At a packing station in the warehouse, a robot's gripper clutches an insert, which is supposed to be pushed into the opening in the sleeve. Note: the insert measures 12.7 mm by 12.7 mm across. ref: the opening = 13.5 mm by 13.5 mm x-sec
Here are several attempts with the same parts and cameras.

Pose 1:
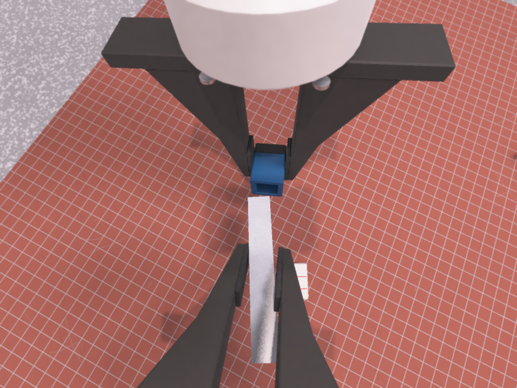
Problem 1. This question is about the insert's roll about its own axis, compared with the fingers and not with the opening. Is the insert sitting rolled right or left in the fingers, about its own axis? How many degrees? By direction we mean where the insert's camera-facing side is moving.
0 degrees

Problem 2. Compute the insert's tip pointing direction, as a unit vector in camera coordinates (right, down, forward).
[-0.04, -0.92, 0.39]

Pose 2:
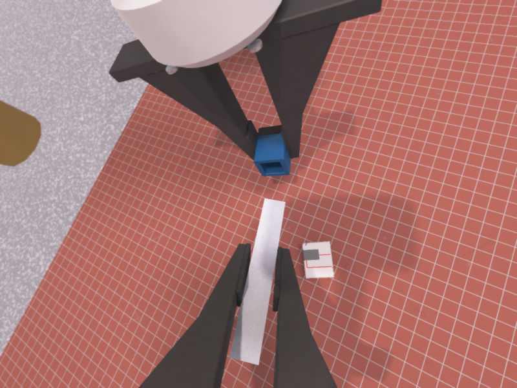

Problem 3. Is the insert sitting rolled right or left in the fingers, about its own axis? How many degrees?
0 degrees

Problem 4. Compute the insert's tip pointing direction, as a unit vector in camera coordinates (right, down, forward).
[0.20, -0.82, 0.53]

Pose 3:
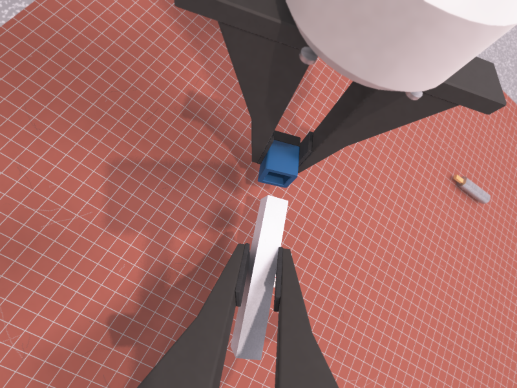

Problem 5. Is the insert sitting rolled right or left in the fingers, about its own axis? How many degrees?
Right, 22 degrees

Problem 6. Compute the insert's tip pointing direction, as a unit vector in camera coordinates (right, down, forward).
[0.20, -0.94, 0.27]

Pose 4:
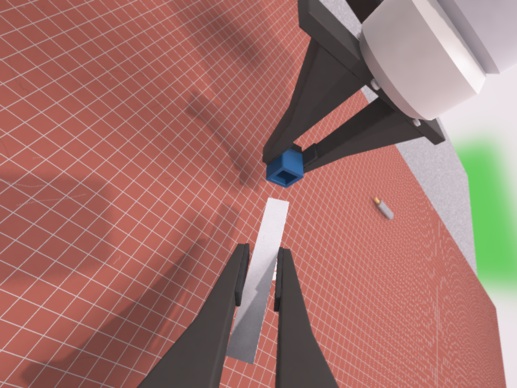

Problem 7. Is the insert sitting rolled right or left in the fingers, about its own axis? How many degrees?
0 degrees

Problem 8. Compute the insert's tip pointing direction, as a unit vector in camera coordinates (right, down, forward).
[0.25, -0.85, 0.46]

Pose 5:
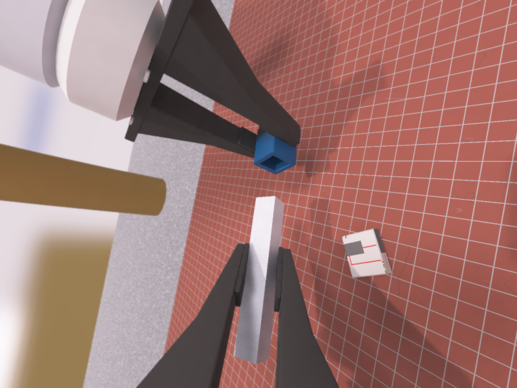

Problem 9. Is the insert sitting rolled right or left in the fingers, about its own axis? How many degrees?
Left, 27 degrees

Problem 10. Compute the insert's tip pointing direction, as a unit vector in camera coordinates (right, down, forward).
[0.13, -0.93, 0.35]

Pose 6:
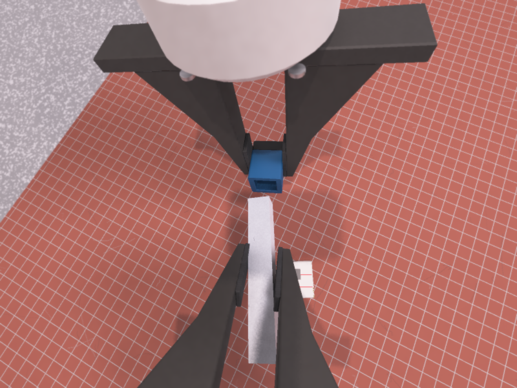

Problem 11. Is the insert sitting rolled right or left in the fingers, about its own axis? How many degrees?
Left, 11 degrees

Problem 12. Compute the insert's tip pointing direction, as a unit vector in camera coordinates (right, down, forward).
[-0.02, -0.91, 0.42]
